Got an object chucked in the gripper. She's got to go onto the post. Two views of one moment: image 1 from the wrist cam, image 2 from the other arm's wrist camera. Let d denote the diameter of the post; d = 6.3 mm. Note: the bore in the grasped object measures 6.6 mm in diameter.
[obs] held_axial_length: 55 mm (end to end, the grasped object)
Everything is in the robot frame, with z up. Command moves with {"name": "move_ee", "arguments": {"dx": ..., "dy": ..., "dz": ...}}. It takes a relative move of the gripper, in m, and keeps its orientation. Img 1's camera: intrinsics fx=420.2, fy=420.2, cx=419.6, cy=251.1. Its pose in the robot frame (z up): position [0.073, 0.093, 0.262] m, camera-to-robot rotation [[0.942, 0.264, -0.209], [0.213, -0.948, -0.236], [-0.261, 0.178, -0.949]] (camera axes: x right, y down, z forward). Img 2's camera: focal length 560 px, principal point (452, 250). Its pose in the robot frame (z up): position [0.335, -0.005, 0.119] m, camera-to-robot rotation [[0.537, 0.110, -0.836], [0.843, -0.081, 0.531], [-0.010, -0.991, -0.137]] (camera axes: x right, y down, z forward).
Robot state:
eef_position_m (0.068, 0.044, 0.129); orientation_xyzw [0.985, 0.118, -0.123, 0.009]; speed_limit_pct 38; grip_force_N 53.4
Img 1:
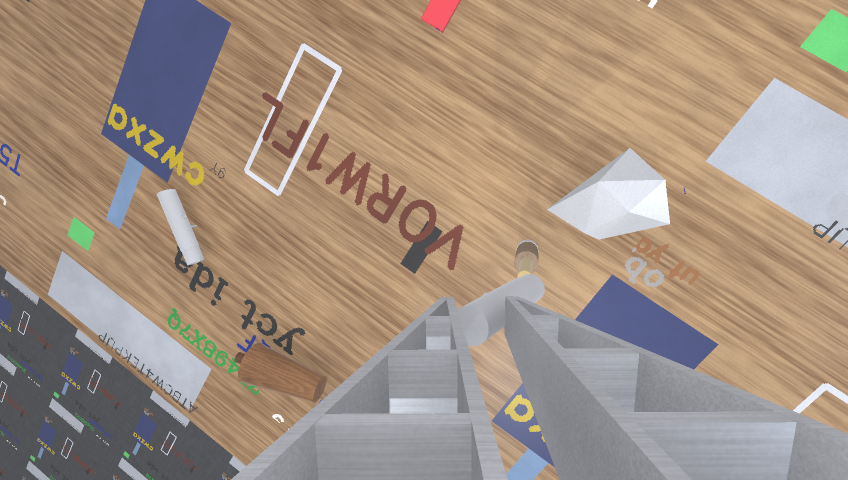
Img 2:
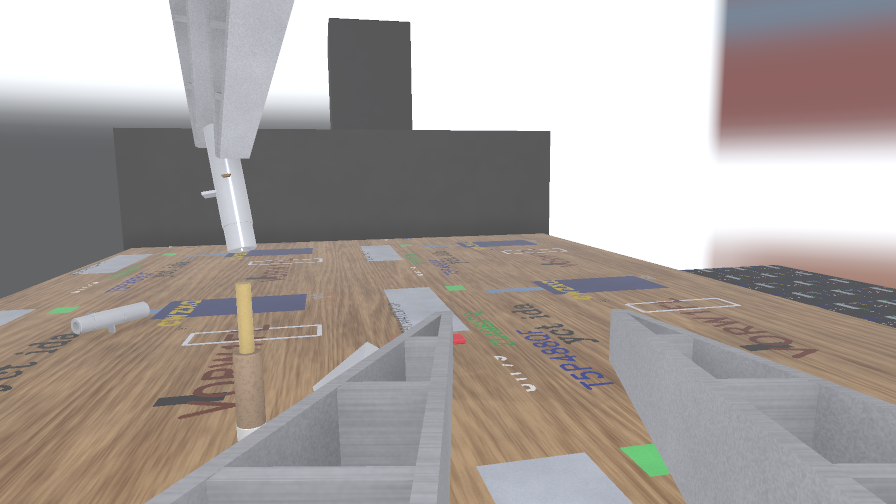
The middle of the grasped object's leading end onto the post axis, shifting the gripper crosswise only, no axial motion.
{"name": "move_ee", "arguments": {"dx": -0.003, "dy": 0.000, "dz": 0.000}}
